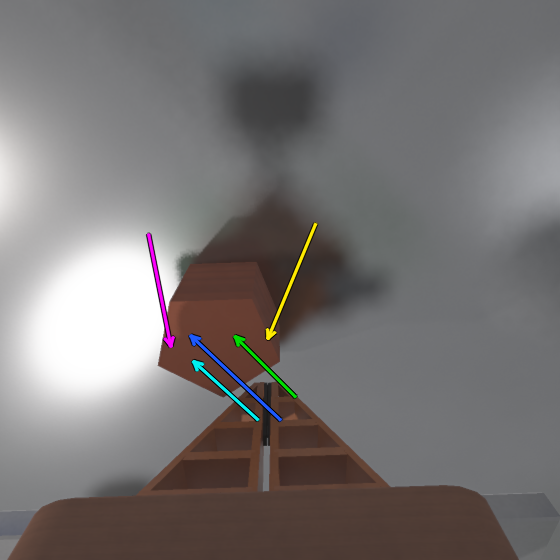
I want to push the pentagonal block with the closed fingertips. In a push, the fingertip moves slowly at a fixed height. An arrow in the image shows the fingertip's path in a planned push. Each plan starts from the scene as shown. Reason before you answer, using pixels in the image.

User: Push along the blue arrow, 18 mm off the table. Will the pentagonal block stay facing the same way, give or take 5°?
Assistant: Center of mass: (222, 322)
Path: (280, 419) to (191, 336)
Looking along the push, its line passes 8 mm left of the center of mass.
Pushing on the left turns it clockwise.
Answer: No.

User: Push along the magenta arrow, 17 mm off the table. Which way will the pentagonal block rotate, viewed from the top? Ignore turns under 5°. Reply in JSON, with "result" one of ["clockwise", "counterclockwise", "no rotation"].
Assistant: Center of mass: (222, 322)
Path: (148, 234) to (170, 346)
Looking along the push, its line passes 16 mm right of the center of mass.
Pushing on the right turns it counterclockwise.
Answer: {"result": "counterclockwise"}
